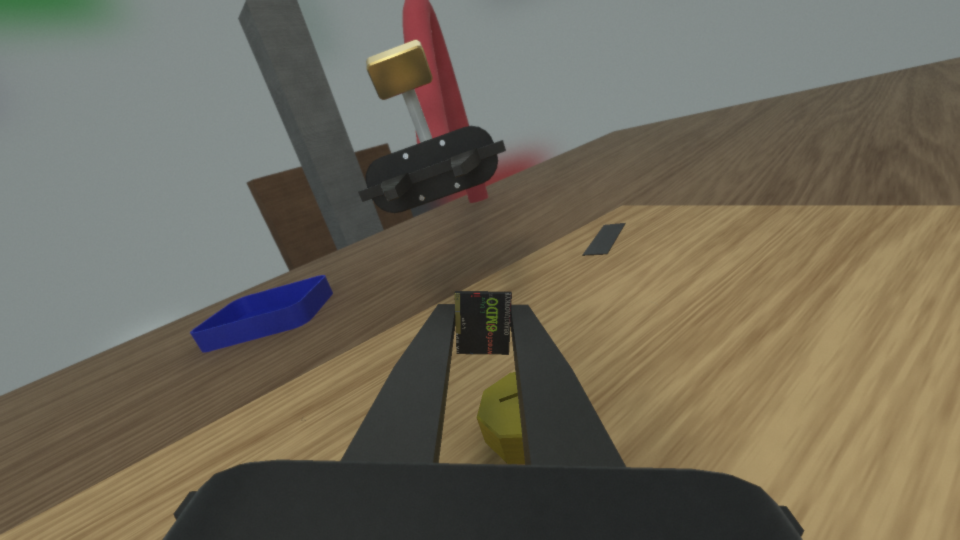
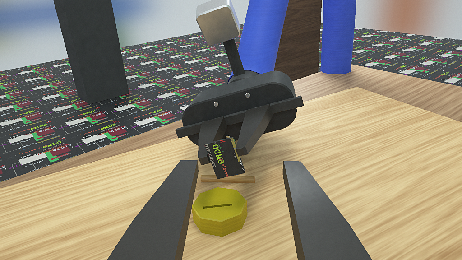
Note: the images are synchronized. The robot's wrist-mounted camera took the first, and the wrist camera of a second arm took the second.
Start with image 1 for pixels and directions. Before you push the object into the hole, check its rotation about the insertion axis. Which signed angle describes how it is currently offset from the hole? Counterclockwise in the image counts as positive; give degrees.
-13°
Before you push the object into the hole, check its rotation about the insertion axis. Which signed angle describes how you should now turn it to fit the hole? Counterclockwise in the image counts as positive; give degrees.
+13°
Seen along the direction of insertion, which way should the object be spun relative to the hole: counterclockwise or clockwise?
It should be spun counterclockwise.
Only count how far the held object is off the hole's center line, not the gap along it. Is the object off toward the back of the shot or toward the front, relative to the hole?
Toward the front
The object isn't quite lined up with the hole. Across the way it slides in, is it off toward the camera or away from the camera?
toward
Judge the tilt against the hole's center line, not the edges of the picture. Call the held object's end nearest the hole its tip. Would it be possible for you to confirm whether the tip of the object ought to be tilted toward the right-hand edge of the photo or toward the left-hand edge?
It ought to be tilted toward the right-hand edge.
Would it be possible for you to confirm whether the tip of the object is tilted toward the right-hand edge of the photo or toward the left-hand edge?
It is tilted toward the left-hand edge.
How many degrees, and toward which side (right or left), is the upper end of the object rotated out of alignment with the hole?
15° to the right
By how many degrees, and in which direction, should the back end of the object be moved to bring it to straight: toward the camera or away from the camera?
7°, away from the camera
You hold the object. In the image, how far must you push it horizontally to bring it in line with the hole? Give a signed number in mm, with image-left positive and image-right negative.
-12.9 mm
